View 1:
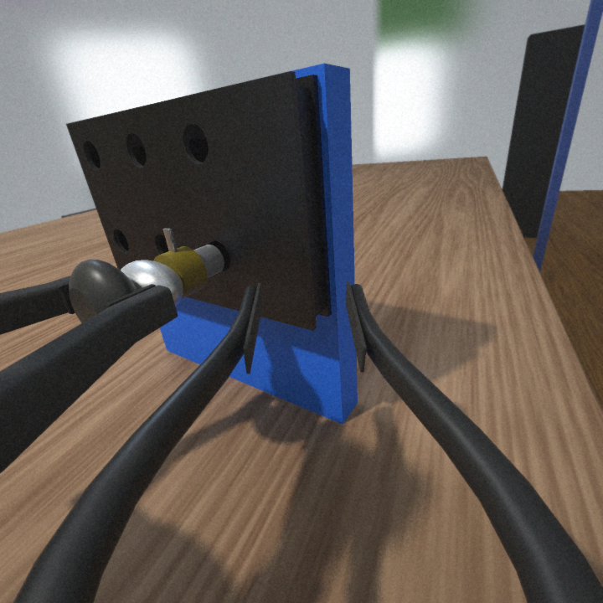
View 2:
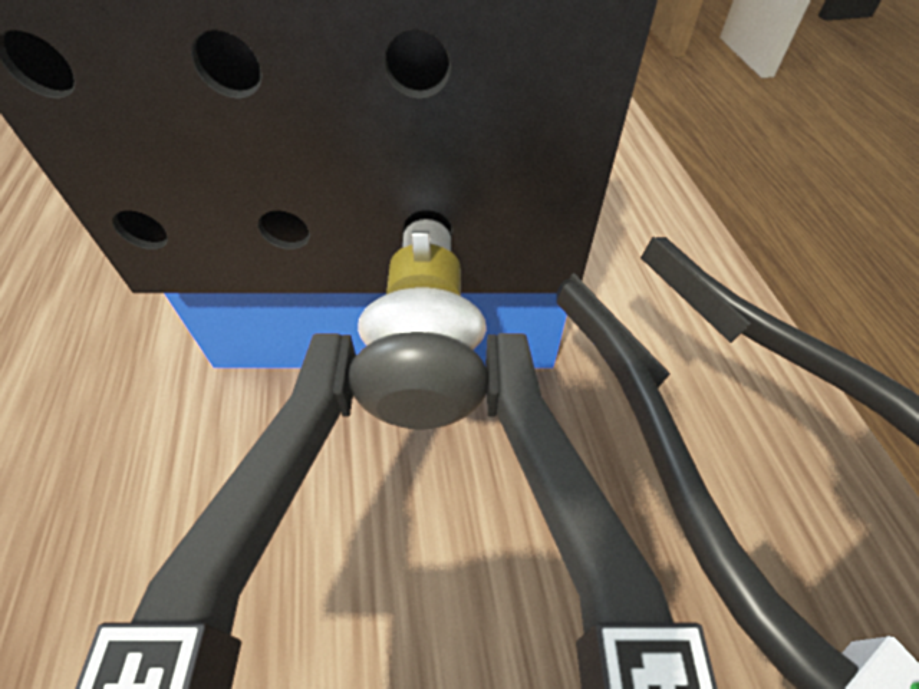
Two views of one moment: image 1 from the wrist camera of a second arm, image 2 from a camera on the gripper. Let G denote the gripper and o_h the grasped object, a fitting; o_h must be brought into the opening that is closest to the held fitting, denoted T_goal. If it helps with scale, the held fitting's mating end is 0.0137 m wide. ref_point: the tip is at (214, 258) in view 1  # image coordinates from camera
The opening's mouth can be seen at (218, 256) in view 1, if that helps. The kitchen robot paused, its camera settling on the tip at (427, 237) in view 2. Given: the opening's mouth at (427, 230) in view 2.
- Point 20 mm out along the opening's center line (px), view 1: (184, 271)
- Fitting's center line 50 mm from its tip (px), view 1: (109, 303)
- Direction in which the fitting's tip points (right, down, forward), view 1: [0.55, -0.41, 0.72]
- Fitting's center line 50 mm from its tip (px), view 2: (419, 380)
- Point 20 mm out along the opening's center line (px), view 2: (425, 279)
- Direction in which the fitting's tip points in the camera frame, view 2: [0.00, -0.80, 0.60]
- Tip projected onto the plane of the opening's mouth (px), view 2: (427, 230)
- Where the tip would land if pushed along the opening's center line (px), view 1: (218, 256)
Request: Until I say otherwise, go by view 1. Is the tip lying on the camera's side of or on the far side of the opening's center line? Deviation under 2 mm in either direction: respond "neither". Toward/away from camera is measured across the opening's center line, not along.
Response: neither
